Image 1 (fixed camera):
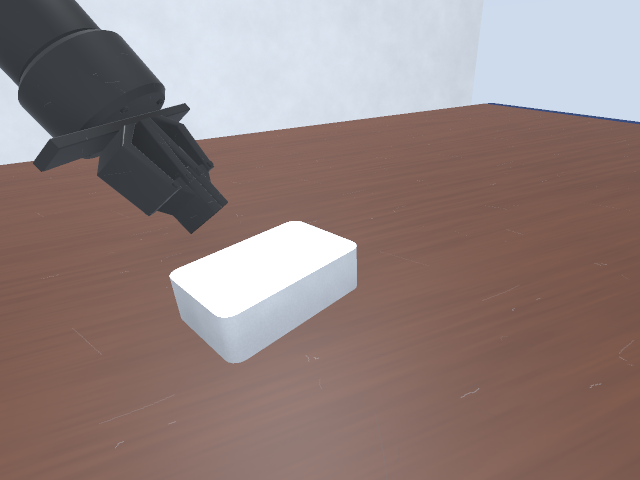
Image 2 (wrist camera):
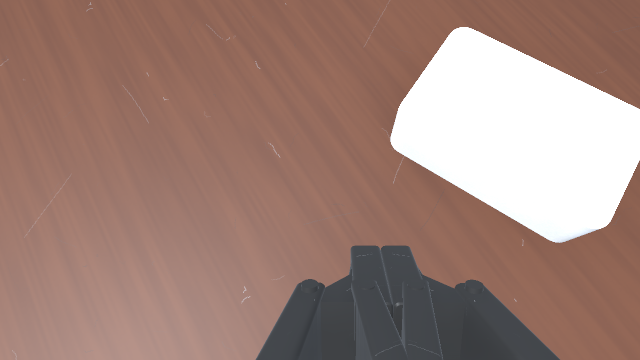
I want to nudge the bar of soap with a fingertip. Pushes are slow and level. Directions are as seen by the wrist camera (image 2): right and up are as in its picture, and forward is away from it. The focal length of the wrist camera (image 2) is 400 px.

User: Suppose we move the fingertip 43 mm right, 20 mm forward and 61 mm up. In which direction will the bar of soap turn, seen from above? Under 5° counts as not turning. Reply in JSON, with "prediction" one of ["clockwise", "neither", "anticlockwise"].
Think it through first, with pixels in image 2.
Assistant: The push goes from (379, 281) to (483, 111).
In image 2, it goes mostly up.
The center of mass is at (510, 132). Projected to the push's height, it's at (518, 123).
The push's line passes left of the center of mass.
Pushing up, left of the center of mass, turns it clockwise.
Answer: {"prediction": "clockwise"}
